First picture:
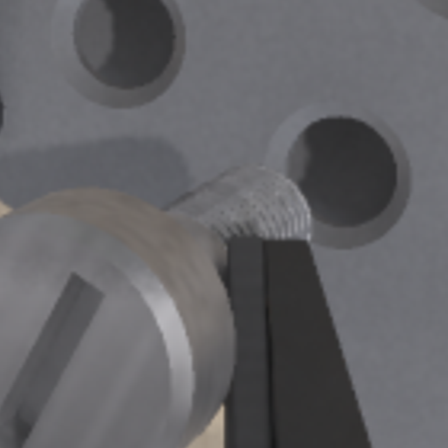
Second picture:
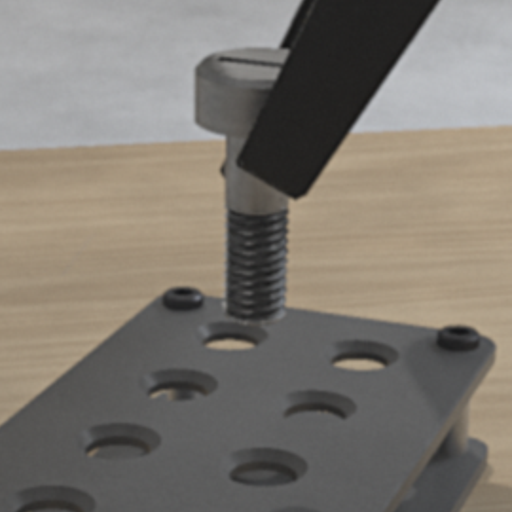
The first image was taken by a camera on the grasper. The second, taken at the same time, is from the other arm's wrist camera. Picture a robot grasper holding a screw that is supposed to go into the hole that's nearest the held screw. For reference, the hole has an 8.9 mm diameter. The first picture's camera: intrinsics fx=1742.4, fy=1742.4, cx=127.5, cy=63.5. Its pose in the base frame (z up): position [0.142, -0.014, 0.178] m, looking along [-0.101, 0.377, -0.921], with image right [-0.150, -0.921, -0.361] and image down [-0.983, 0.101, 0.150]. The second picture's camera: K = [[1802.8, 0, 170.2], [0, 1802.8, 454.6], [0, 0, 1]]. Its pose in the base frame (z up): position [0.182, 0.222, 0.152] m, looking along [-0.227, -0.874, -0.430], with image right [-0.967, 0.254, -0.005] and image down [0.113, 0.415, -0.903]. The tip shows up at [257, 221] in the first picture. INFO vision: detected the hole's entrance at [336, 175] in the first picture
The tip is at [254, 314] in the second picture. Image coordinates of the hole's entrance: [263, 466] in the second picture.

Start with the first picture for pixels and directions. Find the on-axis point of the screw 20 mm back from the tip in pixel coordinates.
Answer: [136, 303]
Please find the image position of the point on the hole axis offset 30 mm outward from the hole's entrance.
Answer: [213, 278]
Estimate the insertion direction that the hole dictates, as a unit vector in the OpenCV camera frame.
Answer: [0.36, -0.15, 0.92]
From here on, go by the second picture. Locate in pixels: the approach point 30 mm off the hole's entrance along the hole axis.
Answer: [267, 245]
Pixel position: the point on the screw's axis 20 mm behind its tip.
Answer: [257, 159]
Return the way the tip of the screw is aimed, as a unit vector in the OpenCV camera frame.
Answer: [0.00, 0.88, 0.47]
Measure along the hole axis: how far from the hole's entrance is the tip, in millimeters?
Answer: 21.0 mm
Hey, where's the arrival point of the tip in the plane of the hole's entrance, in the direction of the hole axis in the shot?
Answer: [252, 467]
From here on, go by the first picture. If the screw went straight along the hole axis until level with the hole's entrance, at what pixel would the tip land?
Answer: [337, 157]
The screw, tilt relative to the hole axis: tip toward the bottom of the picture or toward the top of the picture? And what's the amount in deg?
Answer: 0.1° down
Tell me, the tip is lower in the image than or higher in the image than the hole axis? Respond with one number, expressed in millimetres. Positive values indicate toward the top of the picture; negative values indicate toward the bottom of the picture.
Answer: +1.5
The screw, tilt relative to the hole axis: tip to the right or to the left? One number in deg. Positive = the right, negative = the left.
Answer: +2.4
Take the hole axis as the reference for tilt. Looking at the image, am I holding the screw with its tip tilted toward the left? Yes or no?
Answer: No
